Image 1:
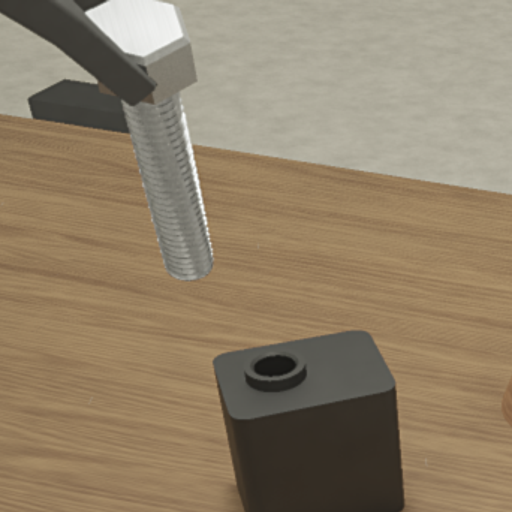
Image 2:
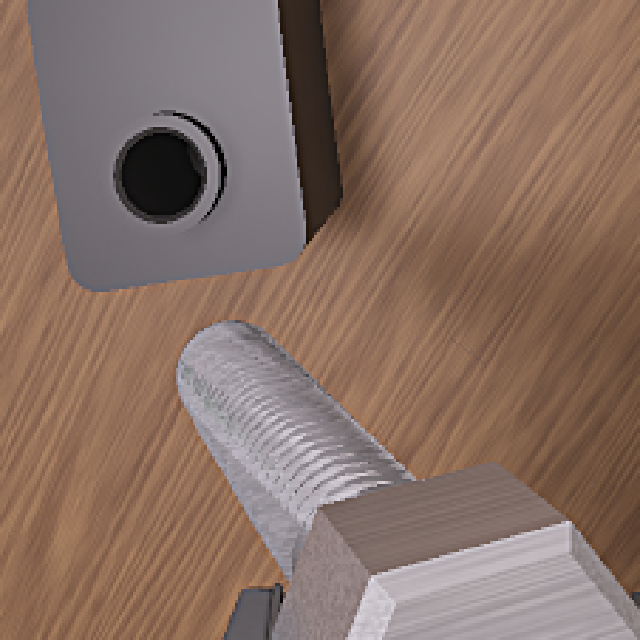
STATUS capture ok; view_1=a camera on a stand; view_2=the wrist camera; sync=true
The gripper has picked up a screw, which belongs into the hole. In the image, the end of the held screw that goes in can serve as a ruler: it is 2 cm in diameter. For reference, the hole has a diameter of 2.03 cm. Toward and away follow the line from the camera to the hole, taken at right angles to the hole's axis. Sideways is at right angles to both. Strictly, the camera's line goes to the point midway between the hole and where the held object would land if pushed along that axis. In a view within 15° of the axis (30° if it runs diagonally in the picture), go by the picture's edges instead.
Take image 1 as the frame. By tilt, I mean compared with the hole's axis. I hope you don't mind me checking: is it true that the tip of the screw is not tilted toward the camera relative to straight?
Yes

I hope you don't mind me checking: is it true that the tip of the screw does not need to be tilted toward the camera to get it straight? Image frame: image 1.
No

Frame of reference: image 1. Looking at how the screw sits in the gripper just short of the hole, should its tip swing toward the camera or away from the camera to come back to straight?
Its tip should swing 22.0° toward the camera.

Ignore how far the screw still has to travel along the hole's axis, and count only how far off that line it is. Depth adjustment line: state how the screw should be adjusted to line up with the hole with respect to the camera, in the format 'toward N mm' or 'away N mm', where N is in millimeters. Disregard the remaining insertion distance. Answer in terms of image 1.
away 29.9 mm

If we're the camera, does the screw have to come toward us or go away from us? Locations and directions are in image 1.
away from us

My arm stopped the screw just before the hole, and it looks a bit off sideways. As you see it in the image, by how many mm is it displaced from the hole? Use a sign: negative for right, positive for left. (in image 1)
+28.6 mm
